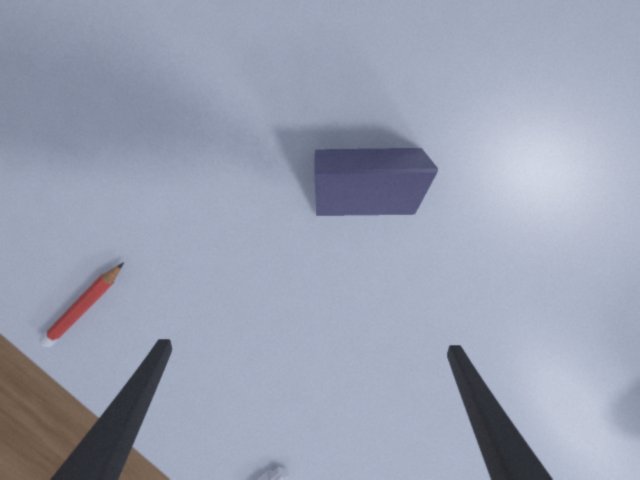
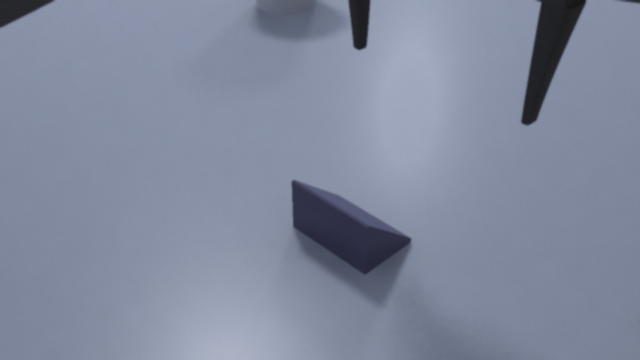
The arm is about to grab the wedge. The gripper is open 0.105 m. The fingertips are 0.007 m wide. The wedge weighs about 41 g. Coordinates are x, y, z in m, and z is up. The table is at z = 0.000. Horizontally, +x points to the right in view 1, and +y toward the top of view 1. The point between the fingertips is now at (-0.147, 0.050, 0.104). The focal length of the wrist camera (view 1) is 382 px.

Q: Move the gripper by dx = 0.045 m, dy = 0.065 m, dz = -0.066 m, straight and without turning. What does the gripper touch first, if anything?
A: Nothing
